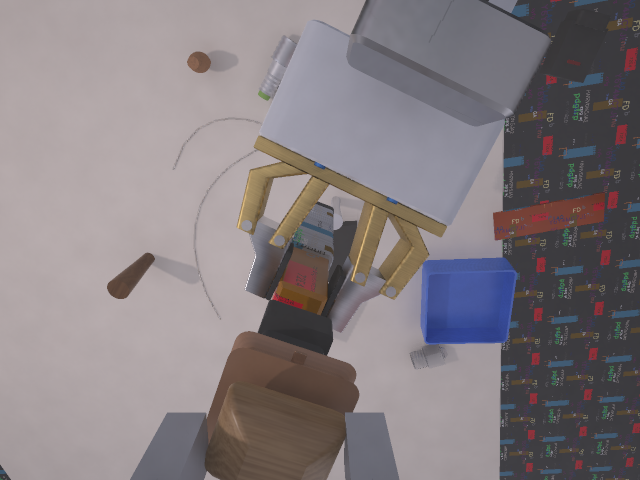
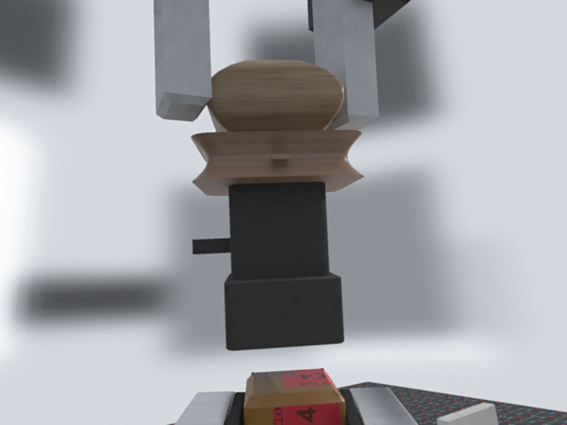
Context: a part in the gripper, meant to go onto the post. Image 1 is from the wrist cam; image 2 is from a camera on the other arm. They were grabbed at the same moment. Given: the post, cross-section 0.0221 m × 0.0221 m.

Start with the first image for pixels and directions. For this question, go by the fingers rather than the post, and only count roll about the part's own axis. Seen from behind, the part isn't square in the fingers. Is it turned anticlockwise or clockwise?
clockwise

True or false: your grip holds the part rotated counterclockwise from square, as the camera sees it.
False

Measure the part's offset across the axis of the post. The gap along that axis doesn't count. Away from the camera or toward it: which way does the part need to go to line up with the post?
toward

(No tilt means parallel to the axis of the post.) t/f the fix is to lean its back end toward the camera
false
